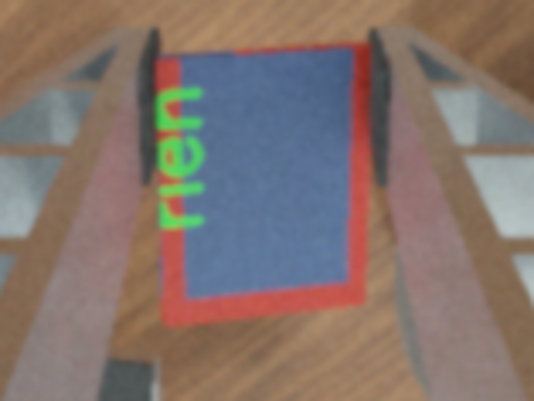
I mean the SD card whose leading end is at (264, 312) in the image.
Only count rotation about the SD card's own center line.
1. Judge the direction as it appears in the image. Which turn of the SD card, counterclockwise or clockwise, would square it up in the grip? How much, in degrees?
13° clockwise

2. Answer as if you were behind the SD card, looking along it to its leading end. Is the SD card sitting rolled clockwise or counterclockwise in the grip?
Counterclockwise

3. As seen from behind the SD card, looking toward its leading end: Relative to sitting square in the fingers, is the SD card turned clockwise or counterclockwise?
Counterclockwise

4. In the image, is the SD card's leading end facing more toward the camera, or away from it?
Away

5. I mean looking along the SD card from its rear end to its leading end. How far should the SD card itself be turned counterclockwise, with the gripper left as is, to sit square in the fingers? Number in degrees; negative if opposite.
-13
